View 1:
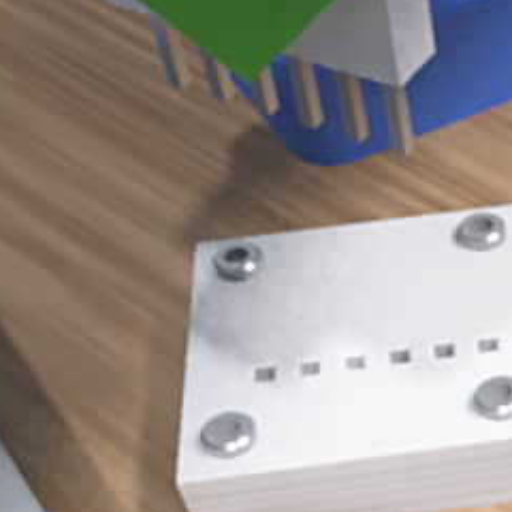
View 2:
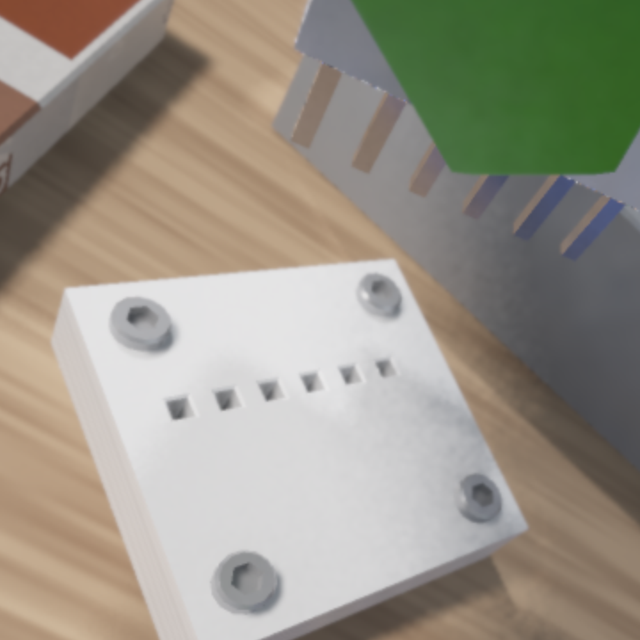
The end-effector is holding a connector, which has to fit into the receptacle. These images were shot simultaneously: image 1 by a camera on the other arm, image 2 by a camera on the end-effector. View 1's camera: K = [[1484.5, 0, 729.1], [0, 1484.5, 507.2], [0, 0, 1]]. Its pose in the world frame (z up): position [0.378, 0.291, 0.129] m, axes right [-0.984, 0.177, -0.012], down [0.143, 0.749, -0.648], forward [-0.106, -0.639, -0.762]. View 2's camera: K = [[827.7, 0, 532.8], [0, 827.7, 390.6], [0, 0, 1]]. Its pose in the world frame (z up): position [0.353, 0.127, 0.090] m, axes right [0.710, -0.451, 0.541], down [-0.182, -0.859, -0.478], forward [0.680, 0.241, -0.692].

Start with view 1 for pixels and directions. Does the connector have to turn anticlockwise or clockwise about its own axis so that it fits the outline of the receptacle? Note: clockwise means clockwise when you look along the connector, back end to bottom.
anticlockwise
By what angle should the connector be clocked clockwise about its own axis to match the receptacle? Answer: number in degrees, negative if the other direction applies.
-33
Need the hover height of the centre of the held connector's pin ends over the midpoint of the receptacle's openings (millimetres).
33.0 mm
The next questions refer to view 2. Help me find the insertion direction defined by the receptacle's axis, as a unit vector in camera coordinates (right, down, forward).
[-0.54, 0.48, 0.69]
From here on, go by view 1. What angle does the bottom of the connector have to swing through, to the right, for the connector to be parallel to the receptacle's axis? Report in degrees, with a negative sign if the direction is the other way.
2
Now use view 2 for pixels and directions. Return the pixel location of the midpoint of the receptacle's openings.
(293, 385)
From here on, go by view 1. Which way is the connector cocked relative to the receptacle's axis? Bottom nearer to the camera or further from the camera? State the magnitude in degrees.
further, 1°
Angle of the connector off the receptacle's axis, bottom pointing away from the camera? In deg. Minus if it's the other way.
1
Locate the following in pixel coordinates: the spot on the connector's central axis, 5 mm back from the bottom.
(279, 71)
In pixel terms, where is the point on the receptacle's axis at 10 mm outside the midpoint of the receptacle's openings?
(358, 292)
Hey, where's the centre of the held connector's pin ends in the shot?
(289, 115)
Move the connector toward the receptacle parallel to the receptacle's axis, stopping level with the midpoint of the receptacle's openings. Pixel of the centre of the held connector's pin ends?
(358, 359)
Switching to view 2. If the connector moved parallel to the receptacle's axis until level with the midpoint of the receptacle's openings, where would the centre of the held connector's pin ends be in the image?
(310, 383)
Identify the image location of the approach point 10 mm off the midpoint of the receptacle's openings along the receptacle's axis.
(326, 339)
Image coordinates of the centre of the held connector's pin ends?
(444, 199)
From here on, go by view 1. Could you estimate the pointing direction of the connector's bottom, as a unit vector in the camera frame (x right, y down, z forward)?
[-0.03, 0.64, 0.77]
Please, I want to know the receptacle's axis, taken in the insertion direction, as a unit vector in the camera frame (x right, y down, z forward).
[0.01, 0.65, 0.76]
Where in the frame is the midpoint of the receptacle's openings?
(375, 358)
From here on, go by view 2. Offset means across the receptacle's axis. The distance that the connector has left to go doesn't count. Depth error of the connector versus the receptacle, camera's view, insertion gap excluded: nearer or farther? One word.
farther
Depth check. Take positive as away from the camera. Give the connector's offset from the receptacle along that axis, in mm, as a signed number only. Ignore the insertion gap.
+1.5
